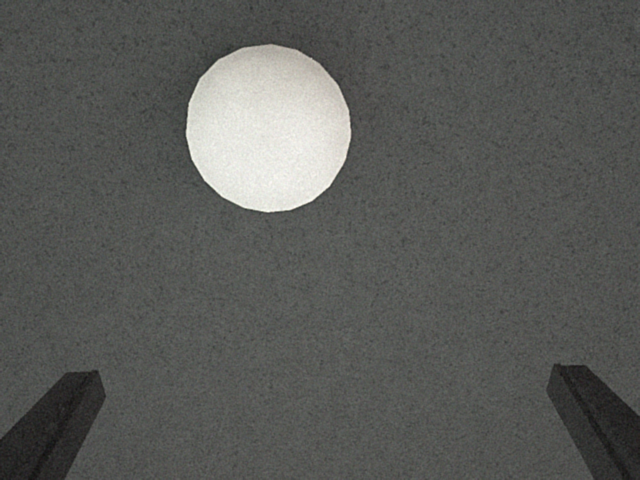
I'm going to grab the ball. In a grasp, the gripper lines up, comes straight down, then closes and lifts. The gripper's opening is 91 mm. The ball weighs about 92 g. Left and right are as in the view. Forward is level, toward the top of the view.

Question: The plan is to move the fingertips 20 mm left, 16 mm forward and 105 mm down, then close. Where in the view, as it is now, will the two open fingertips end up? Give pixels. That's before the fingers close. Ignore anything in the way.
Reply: (149, 149) and (390, 145)

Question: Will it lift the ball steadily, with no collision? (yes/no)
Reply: no
